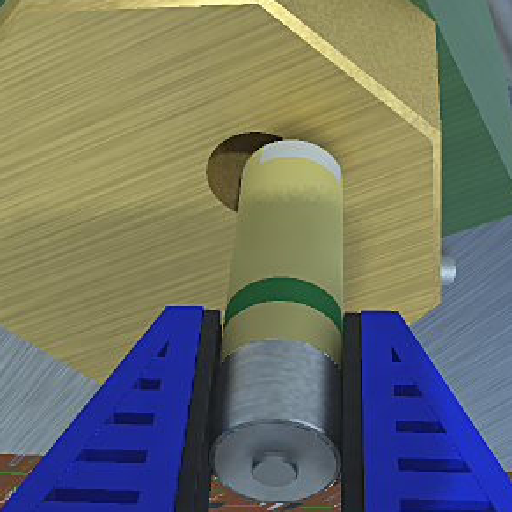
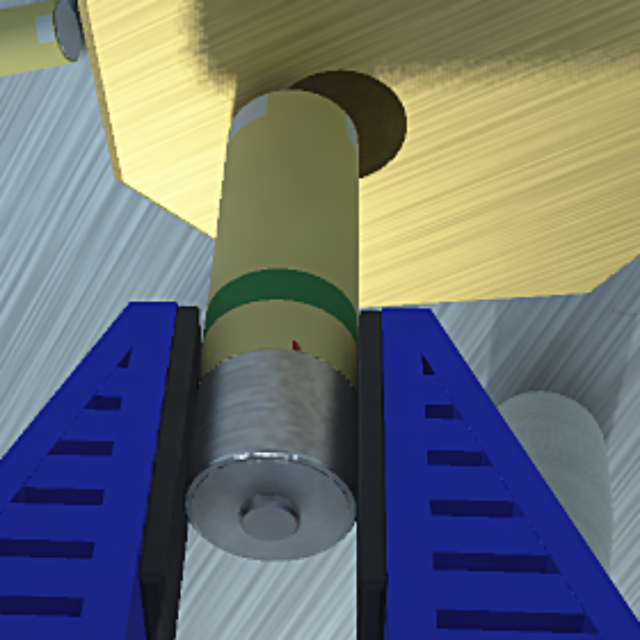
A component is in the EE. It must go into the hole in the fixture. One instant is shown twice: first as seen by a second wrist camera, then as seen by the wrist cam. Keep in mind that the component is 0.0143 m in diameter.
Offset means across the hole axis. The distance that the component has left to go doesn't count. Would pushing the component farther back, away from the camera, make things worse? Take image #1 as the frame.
No
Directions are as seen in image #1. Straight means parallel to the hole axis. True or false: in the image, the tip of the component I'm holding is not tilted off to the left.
False
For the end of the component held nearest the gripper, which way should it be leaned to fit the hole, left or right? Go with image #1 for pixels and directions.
left
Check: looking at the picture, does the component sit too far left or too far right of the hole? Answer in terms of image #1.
Too far right
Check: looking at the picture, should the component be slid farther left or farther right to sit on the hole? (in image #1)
Farther left
